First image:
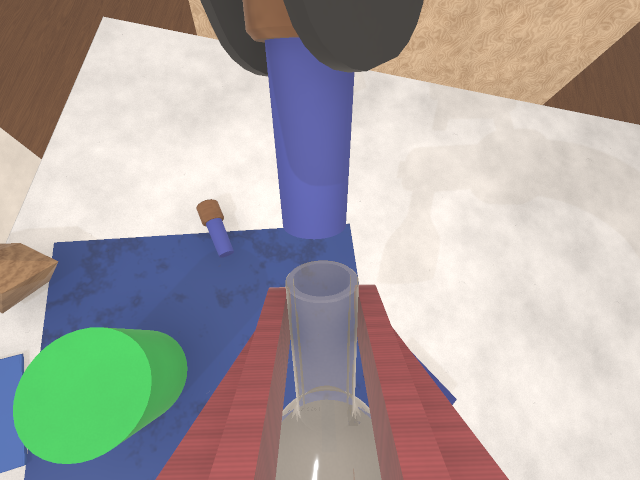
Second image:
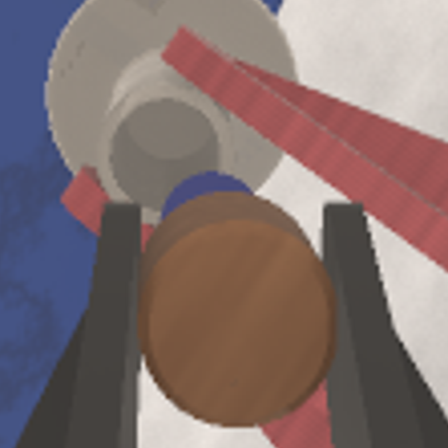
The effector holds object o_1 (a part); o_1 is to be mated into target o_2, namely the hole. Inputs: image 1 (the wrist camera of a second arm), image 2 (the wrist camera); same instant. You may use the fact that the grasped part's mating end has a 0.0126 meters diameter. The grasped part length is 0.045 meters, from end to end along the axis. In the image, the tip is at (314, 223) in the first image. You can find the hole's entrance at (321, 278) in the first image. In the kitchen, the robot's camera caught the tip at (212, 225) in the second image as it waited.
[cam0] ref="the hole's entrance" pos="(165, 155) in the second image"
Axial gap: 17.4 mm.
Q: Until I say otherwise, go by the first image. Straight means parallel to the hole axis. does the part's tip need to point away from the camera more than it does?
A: no
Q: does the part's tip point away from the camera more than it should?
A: yes
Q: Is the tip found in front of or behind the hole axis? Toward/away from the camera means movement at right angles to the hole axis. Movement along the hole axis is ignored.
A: In front
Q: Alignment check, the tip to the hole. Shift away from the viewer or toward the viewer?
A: Away
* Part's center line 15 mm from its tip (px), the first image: (312, 141)
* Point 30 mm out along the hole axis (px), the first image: (317, 146)
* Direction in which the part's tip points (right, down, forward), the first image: [0.01, 0.87, 0.49]
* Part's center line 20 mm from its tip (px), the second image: (222, 263)
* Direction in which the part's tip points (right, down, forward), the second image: [-0.04, 0.07, 1.00]
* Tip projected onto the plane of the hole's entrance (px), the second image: (210, 199)
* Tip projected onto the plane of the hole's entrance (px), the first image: (317, 298)
